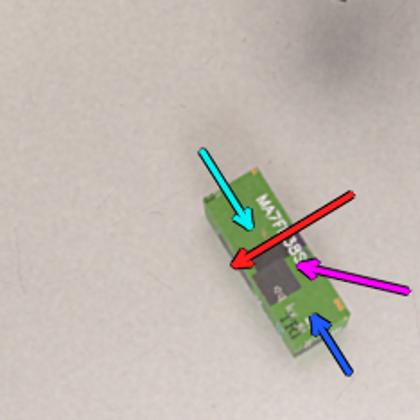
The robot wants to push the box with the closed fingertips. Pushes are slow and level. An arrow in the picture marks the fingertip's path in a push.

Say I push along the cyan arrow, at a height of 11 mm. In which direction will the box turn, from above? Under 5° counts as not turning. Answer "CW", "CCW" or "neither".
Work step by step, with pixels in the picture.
The push goes from (202, 151) to (249, 226).
In the picture, it goes mostly down.
The center of mass is at (275, 263).
The push's line passes through the center of mass.
Pushing down, through the center of mass, slides it with almost no turn.
Answer: neither
